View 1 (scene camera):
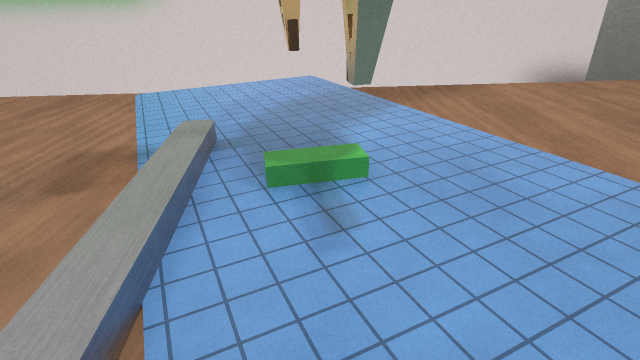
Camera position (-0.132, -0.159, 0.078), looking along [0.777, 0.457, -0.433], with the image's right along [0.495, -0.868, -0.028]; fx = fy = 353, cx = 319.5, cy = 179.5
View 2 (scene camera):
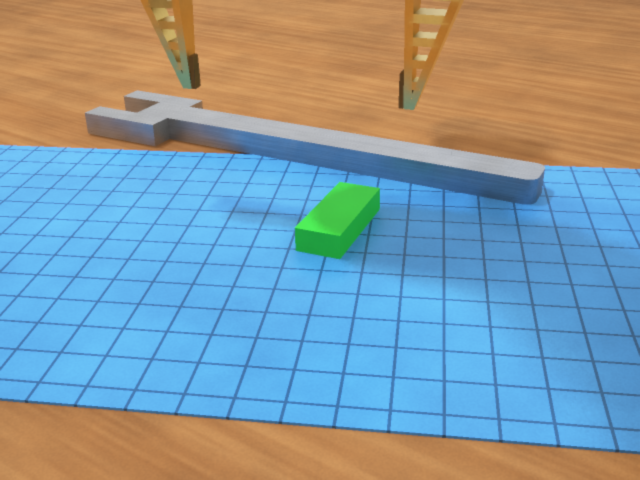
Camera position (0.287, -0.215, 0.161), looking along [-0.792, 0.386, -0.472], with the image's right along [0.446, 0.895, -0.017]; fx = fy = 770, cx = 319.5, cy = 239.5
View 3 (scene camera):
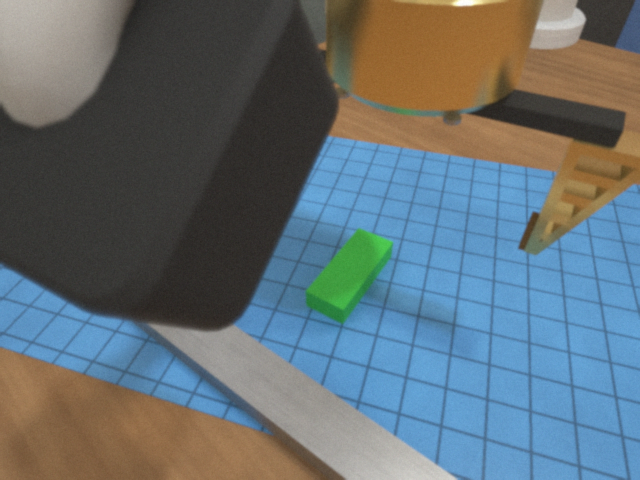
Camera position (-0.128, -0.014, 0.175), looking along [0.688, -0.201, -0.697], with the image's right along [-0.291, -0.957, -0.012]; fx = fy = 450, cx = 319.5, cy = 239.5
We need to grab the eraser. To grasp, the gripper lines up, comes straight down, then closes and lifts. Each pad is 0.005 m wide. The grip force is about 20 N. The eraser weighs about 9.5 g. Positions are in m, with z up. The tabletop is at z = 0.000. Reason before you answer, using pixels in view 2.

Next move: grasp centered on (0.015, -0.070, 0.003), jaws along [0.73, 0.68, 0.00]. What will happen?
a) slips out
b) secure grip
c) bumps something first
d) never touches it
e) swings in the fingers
Open fingertips: (251, 210) and (445, 240)
Their height above the table: 0.003 m
Way in: clear.
The fingers overlap it by 0.008 m from their tips.
Width at the pads: 0.020 m
Once gripped, the pads press on it head-on.
Weight: about 9.5 g
Center of mass: (339, 218), 0.001 m horizontally from the middle of where it's gripped
The pads can hold that.
Answer: b
